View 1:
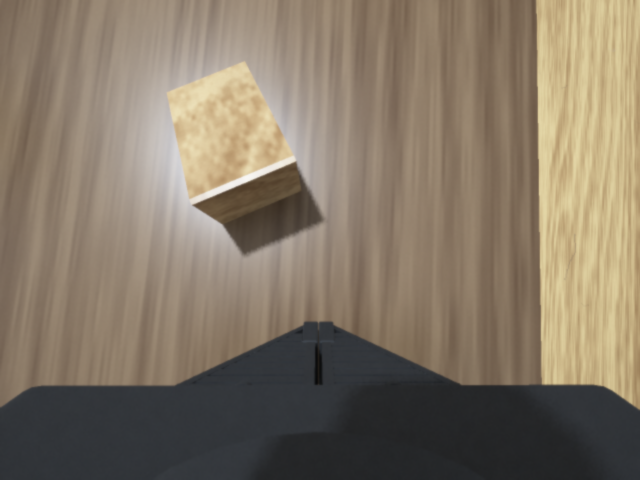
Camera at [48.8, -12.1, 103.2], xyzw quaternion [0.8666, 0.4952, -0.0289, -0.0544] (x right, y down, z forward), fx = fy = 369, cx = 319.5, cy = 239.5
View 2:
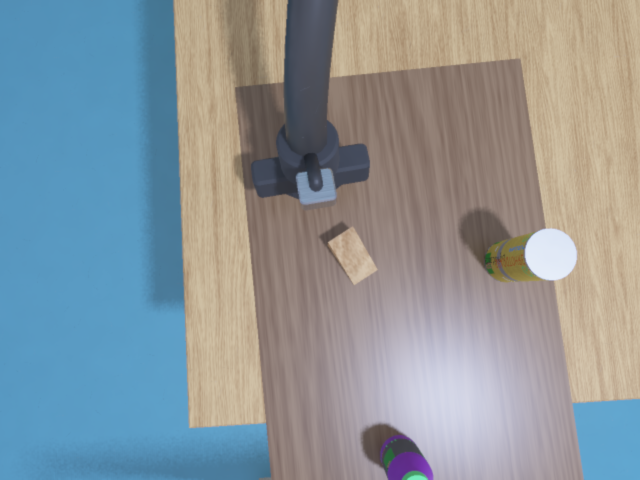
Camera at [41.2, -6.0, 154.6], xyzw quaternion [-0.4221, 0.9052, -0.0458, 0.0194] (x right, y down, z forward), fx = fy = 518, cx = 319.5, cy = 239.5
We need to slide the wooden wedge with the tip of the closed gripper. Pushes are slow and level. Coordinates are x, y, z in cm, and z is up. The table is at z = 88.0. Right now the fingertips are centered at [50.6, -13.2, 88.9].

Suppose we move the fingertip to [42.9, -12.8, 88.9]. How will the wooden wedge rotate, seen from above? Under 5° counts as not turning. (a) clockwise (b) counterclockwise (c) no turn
a
